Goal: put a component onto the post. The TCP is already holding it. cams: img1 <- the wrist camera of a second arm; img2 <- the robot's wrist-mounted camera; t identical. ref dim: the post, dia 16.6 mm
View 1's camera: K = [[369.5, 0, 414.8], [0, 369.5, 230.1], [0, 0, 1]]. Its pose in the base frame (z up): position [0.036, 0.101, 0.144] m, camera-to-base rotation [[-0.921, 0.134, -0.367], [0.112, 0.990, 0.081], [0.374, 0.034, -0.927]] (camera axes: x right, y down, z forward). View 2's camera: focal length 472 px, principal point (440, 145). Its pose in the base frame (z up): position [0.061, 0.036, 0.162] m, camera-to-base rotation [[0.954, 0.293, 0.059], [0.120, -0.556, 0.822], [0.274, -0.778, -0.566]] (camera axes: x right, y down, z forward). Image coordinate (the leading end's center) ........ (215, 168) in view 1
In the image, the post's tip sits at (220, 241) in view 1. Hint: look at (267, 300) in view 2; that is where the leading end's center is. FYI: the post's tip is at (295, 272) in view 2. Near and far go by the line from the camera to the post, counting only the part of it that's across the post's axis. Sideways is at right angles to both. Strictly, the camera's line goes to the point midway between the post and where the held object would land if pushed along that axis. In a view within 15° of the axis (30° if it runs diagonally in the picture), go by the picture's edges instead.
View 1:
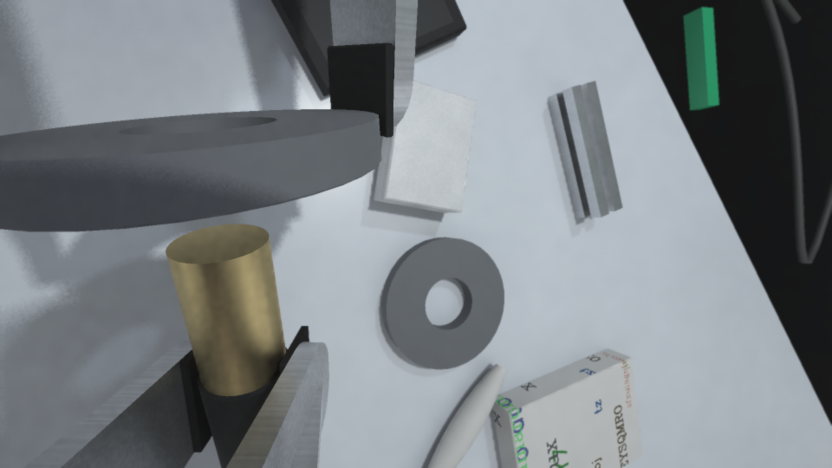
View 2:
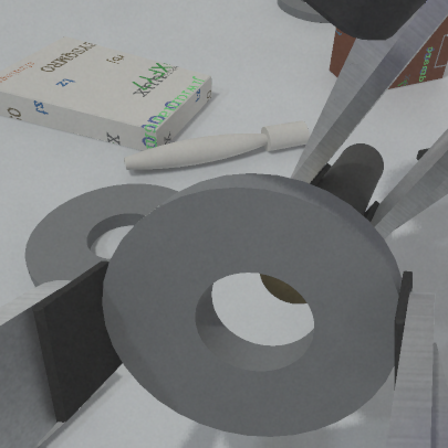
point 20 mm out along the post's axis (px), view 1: (196, 127)
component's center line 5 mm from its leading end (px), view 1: (207, 137)
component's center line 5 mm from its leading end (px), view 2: (258, 316)
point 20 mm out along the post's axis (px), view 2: (262, 326)
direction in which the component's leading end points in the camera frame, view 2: [-0.02, -0.30, 0.95]
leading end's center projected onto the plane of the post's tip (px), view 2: (289, 267)
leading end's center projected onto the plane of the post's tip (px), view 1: (229, 242)
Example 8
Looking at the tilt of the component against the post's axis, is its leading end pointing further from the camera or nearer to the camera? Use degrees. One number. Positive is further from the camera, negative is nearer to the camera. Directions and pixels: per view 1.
-3
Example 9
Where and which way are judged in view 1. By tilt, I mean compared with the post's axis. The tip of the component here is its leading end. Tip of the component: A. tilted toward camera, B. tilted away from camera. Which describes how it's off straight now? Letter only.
A
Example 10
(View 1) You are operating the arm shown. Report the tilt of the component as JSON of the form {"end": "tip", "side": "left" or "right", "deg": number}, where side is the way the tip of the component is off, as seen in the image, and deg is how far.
{"end": "tip", "side": "right", "deg": 3}
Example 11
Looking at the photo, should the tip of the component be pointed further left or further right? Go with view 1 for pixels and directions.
It should be pointed further left.
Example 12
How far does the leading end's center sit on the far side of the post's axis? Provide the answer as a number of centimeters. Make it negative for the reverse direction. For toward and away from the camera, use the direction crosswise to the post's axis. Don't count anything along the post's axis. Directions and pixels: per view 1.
-0.1
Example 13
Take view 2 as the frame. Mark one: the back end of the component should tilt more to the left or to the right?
left
